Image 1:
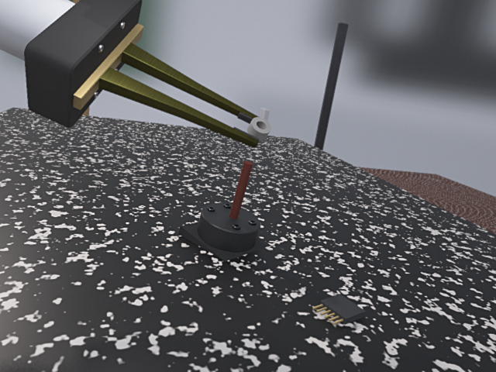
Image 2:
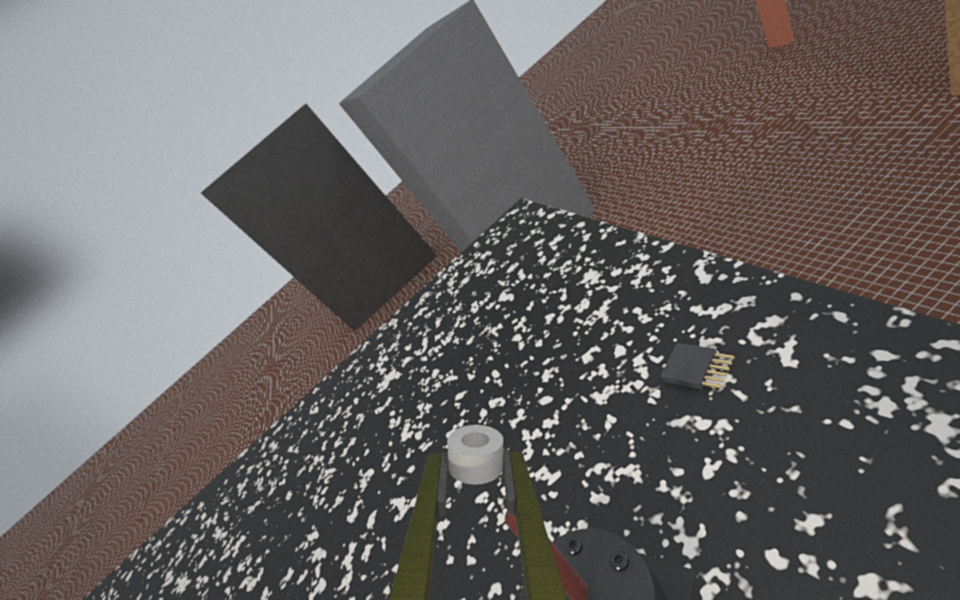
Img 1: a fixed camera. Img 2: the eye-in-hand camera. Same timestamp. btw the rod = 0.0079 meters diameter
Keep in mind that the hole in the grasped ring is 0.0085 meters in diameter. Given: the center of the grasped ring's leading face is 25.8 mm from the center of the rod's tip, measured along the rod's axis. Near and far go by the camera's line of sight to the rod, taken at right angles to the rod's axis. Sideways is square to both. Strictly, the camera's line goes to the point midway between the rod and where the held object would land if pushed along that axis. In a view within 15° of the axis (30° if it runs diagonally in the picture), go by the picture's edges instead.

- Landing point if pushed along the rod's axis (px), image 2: (515, 514)
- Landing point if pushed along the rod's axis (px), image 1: (248, 162)
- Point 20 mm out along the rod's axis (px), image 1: (254, 139)
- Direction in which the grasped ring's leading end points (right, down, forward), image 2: [0.01, 0.97, 0.26]
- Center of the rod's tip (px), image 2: (515, 514)
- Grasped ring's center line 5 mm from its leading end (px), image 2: (475, 452)
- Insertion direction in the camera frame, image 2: [0.50, 0.76, 0.42]

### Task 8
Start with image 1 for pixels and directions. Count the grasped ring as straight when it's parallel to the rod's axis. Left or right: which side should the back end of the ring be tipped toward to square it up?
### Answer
Left

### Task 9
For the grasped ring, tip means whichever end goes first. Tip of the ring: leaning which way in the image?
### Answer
Left
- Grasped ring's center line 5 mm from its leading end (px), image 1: (259, 129)
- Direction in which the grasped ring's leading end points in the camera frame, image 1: [-0.37, 0.55, 0.75]

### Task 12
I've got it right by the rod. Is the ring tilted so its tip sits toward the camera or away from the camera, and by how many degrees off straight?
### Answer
Tip away from the camera, 30°
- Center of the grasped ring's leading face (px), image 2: (475, 467)
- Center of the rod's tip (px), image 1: (248, 162)
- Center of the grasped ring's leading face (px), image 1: (256, 133)

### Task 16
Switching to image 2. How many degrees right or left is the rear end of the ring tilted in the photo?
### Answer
32° right.
